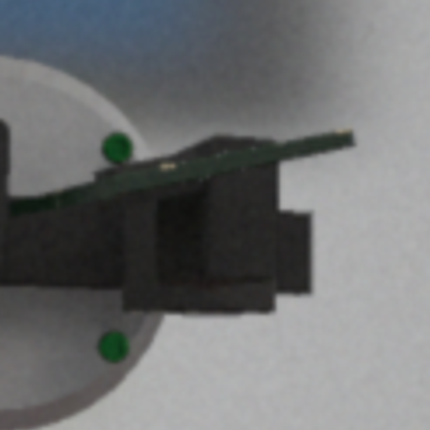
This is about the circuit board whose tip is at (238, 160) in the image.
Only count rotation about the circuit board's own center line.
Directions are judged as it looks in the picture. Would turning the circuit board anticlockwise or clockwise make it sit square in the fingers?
Clockwise

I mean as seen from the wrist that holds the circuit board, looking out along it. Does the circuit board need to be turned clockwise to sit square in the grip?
No

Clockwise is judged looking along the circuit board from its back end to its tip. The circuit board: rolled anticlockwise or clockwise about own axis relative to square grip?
Clockwise

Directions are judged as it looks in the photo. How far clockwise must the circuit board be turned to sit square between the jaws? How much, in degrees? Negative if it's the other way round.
14
